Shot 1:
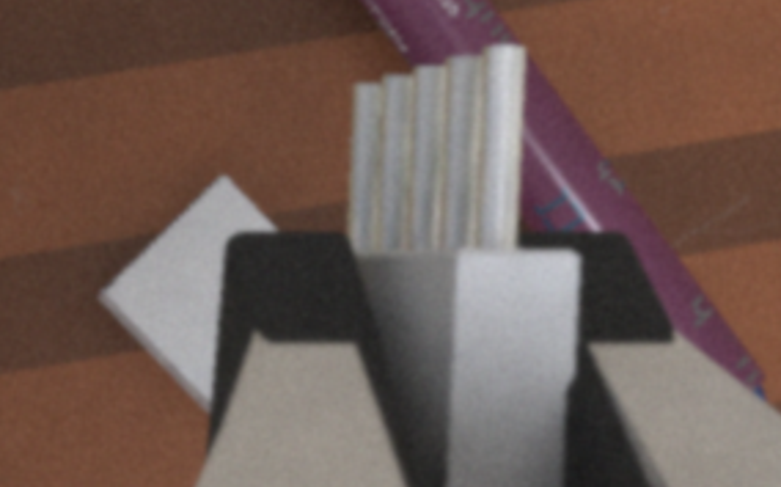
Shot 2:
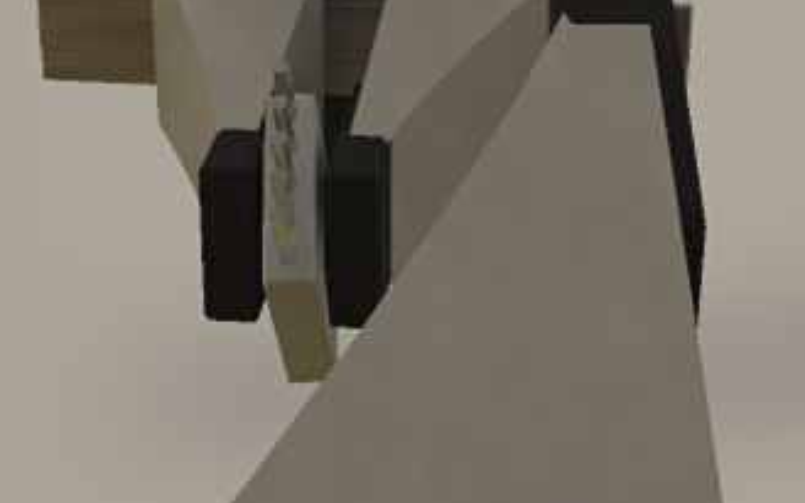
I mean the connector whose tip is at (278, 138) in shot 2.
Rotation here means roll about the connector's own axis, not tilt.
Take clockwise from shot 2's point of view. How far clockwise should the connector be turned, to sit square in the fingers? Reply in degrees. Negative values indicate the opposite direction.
7.1
